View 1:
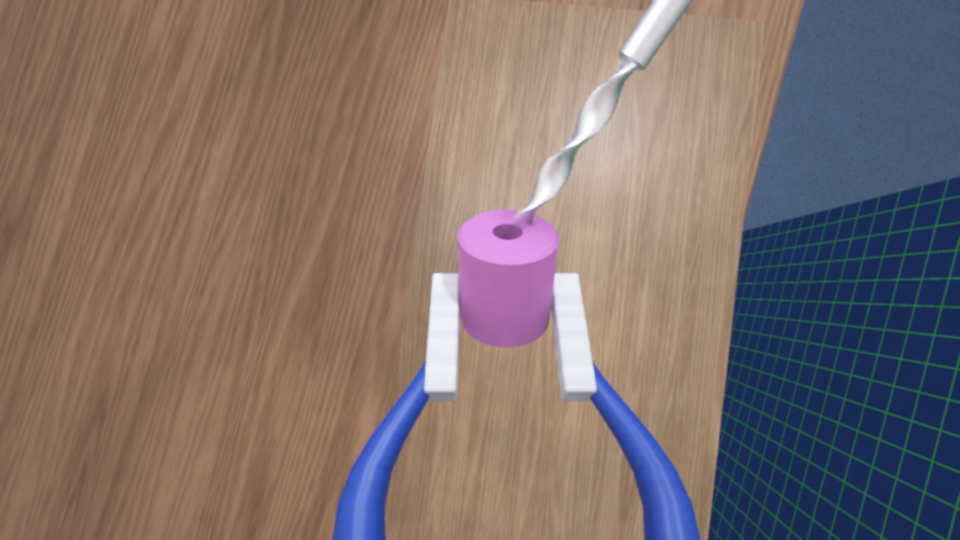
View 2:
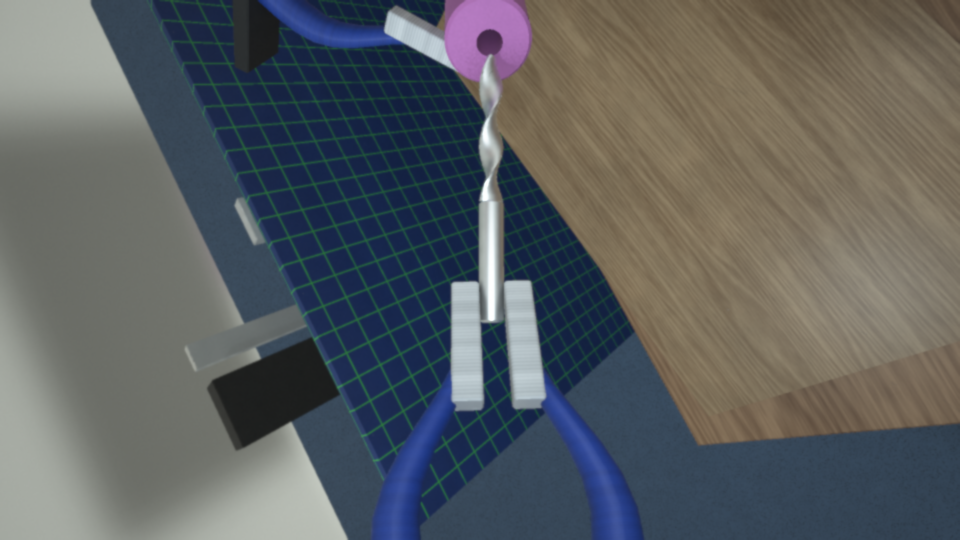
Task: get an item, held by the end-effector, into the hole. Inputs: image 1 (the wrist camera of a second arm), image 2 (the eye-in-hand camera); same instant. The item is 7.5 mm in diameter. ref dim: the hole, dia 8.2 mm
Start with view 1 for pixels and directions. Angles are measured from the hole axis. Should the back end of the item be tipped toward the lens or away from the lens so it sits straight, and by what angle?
Toward the lens, 15°
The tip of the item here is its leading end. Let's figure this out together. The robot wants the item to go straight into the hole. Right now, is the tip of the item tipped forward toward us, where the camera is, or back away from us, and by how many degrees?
Forward toward us, 15 degrees.
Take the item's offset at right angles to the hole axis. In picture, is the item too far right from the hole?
Yes
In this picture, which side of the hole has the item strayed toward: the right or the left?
It has strayed toward the right.
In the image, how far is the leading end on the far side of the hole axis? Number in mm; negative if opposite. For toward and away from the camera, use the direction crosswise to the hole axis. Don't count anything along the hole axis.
2
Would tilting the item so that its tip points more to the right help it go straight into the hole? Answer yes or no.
yes
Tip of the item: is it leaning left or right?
Left.
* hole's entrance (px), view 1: (507, 231)
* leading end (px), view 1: (522, 220)
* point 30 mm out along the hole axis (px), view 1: (512, 117)
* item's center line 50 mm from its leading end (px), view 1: (644, 41)
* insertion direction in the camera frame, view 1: [0.00, 0.81, 0.59]
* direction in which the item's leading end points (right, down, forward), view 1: [-0.52, 0.78, 0.35]
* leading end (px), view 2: (491, 61)
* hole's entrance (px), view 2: (489, 43)
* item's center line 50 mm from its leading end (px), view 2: (491, 219)
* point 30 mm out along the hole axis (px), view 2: (495, 97)
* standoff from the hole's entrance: 2 mm
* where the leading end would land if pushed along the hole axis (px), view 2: (490, 57)
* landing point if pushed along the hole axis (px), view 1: (522, 227)
